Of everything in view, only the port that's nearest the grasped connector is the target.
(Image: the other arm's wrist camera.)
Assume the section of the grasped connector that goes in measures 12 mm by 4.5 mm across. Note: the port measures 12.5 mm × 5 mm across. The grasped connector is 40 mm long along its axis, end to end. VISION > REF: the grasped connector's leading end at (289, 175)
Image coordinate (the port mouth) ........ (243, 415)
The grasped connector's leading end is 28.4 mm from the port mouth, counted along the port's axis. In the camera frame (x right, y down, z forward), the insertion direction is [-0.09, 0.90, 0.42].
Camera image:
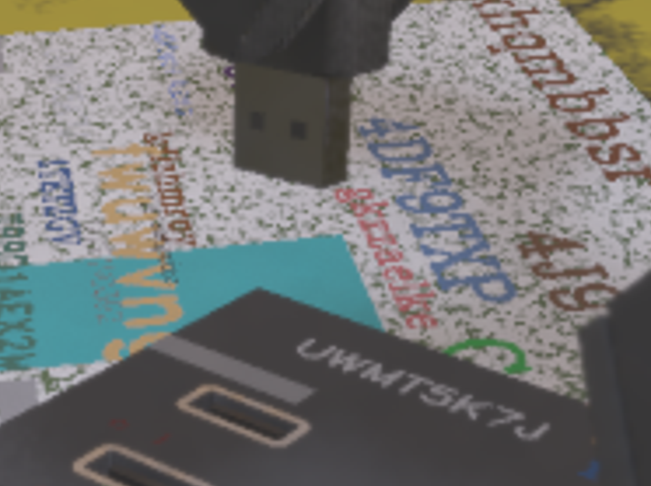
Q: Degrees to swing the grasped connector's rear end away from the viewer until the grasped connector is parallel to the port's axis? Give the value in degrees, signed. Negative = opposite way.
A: -4.5
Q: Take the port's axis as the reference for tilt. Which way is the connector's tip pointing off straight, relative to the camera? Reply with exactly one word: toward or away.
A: toward
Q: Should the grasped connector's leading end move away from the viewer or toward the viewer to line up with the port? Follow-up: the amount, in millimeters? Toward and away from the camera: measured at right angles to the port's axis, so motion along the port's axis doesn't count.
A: 0.7 mm toward
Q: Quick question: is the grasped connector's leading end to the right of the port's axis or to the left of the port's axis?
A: Right
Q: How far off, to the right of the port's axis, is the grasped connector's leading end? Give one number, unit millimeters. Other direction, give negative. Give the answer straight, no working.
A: 2.4
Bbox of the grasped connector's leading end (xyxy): [230, 161, 348, 191]
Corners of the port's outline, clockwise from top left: (184, 404), (210, 389), (302, 425), (277, 442)
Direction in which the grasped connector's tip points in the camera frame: [-0.03, 0.94, 0.34]
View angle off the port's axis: 61.3°
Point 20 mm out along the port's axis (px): (258, 250)
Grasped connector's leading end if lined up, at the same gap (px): (265, 175)
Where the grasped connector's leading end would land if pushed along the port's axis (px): (265, 414)
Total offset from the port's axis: 2.5 mm
